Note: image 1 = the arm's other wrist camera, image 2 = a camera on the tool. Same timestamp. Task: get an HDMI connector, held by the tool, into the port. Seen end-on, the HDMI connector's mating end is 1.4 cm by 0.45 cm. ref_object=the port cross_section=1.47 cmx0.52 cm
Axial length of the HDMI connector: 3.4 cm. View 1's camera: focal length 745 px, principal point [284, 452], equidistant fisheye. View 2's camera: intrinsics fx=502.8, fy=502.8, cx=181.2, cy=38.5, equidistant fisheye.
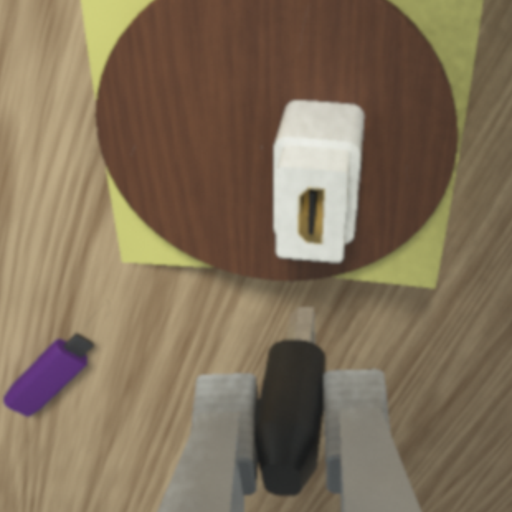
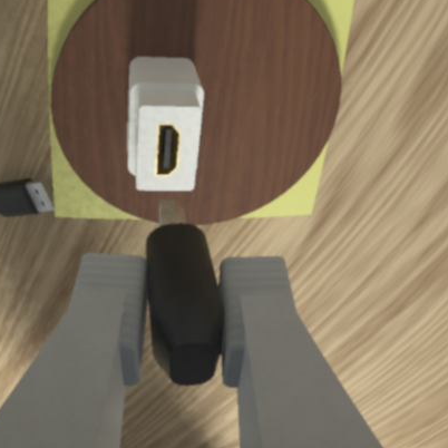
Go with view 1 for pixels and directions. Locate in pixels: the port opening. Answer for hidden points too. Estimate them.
[310, 216]

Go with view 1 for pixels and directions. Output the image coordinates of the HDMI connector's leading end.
[303, 332]

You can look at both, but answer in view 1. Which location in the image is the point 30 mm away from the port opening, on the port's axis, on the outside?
[294, 302]

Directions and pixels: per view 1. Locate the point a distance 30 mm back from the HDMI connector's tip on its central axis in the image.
[284, 463]

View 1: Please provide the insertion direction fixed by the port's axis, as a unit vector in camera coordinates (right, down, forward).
[0.13, -0.79, 0.61]

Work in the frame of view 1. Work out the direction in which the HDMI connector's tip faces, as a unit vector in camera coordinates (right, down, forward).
[0.12, -0.82, 0.55]

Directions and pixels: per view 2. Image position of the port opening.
[167, 150]

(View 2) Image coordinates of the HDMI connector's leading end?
[171, 229]

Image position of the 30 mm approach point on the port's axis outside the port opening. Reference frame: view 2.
[180, 224]

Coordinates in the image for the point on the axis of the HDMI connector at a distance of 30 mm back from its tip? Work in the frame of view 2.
[189, 347]

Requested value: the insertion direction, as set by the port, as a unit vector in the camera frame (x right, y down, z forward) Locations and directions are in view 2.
[-0.11, -0.30, 0.95]

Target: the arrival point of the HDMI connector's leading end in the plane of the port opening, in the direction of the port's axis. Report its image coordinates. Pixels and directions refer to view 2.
[159, 140]

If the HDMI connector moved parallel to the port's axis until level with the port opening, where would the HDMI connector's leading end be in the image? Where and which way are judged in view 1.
[320, 227]

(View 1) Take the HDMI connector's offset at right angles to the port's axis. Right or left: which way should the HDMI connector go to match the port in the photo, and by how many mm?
Left, 2.6 mm

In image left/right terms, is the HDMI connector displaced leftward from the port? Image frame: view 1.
No

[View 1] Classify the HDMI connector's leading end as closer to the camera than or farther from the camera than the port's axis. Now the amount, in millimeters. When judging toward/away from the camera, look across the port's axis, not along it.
Farther, 2.6 mm

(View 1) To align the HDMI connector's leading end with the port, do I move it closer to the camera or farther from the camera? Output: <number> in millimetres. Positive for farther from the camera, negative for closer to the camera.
-2.6

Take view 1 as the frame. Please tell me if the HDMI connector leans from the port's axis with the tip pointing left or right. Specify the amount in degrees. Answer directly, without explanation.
Left, 1 degree

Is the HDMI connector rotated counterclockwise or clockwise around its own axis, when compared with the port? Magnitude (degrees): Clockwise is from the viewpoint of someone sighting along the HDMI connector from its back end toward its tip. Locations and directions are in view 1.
Counterclockwise, 3 degrees

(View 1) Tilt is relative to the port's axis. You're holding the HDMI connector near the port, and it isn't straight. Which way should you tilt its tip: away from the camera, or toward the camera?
away

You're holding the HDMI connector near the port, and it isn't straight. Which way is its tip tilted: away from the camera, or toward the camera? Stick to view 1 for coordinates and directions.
toward

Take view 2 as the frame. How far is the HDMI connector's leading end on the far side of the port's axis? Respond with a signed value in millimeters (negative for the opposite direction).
-3.2

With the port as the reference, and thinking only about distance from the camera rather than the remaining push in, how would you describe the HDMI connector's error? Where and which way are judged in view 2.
Closer to the camera than the target
